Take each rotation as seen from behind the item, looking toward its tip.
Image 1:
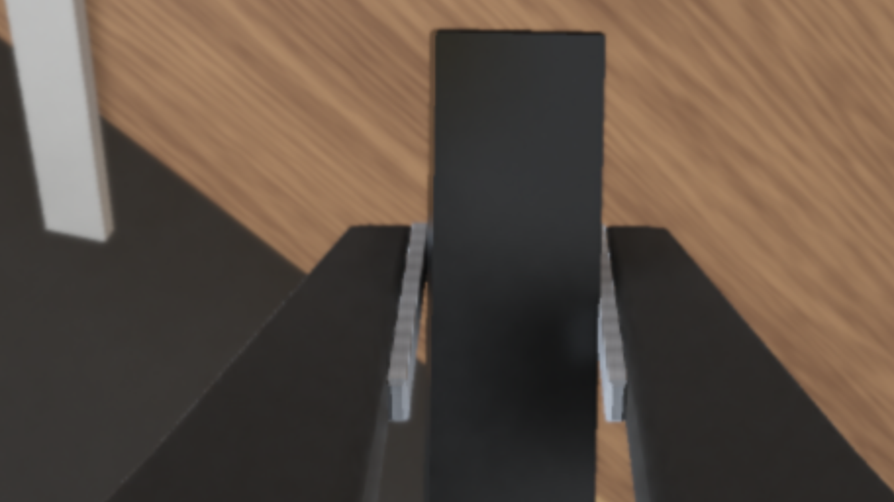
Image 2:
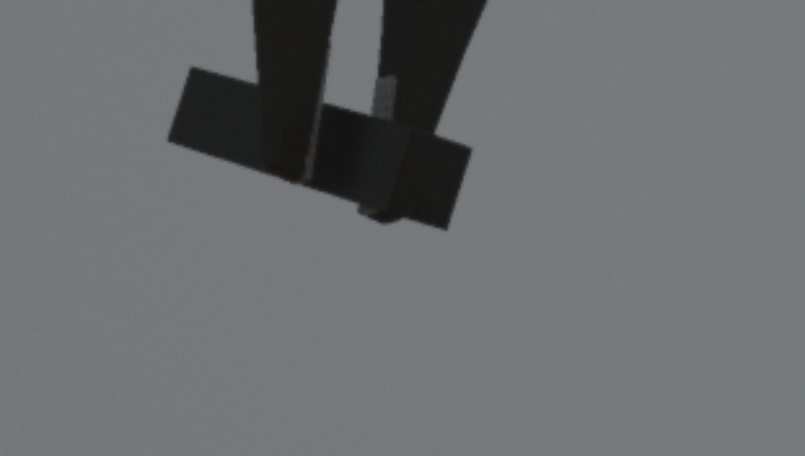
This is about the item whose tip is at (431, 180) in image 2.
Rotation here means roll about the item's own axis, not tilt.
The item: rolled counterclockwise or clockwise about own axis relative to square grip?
clockwise
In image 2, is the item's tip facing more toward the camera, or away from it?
toward
